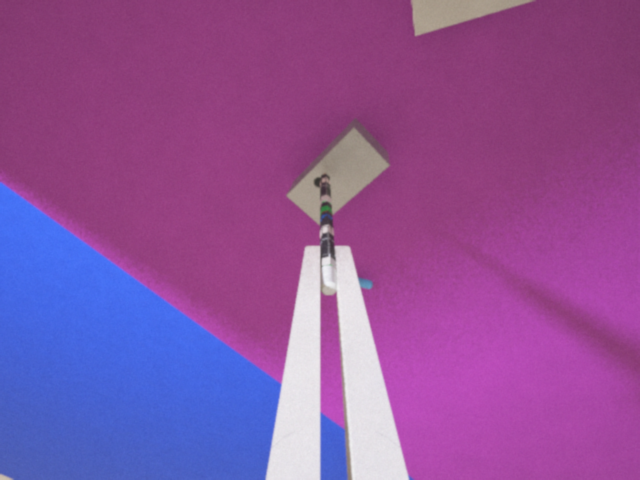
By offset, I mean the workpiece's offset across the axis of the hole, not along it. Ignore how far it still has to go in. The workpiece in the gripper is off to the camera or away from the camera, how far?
To the camera, 9 mm.
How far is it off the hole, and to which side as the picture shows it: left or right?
2 mm to the right
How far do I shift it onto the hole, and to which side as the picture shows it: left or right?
2 mm to the left
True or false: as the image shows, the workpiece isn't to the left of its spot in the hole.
True
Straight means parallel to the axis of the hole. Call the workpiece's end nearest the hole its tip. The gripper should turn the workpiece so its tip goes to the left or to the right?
So the tip goes to the right.
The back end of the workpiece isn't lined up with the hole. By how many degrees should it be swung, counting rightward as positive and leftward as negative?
-7.2°
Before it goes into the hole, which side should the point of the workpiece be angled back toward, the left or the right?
It should be angled back toward the right.
